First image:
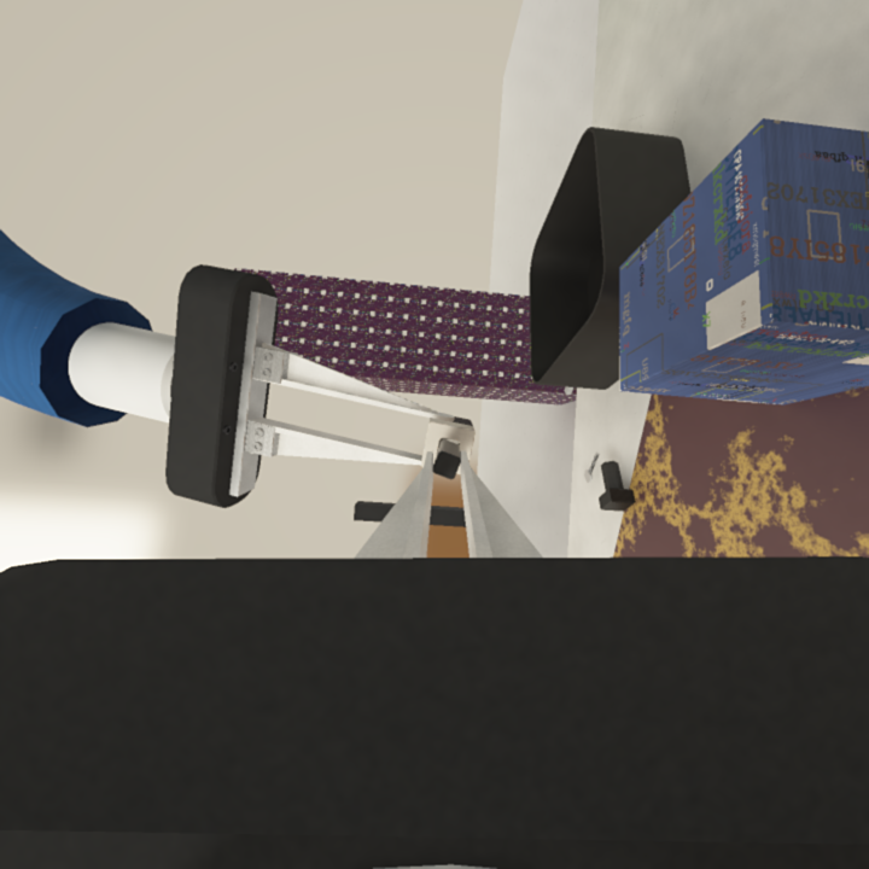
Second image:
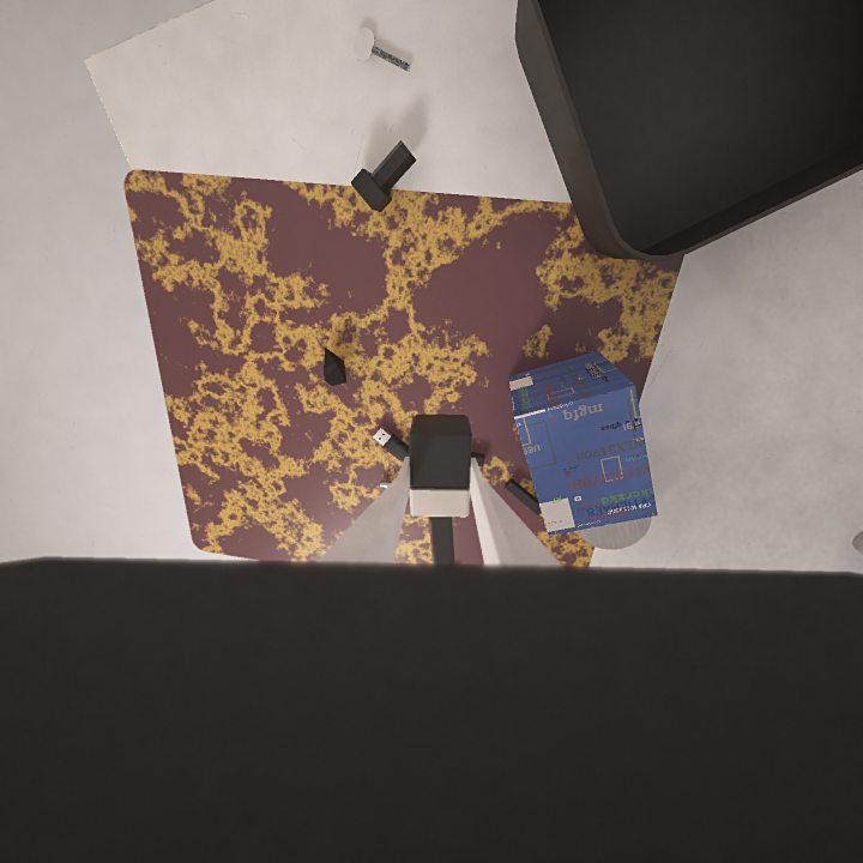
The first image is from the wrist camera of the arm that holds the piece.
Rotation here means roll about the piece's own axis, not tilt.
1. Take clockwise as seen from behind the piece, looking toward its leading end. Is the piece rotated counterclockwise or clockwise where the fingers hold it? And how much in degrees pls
21.7° clockwise
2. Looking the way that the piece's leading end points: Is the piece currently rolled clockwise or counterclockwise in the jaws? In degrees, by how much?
21.7° clockwise
